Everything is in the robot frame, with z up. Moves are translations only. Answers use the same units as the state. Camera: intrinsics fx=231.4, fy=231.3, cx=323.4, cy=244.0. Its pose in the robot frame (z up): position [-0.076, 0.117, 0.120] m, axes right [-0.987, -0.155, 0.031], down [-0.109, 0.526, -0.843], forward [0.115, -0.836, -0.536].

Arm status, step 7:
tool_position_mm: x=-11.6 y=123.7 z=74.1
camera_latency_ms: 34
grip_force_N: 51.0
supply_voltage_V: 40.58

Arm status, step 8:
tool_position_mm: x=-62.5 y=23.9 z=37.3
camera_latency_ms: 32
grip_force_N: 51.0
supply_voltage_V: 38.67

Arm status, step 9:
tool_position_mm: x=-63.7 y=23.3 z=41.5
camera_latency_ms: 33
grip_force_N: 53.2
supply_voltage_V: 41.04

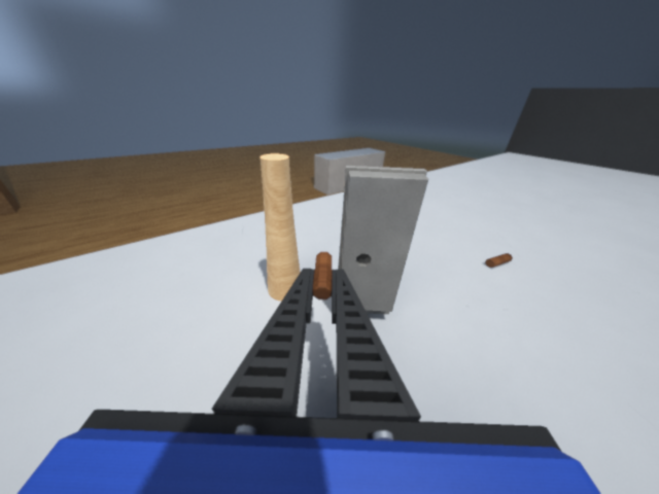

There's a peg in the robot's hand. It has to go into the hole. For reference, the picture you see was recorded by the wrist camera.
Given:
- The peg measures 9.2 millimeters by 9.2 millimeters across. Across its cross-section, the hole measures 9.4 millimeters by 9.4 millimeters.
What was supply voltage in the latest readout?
41.04 V
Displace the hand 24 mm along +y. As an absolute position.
x=-63.7 y=47.3 z=41.5
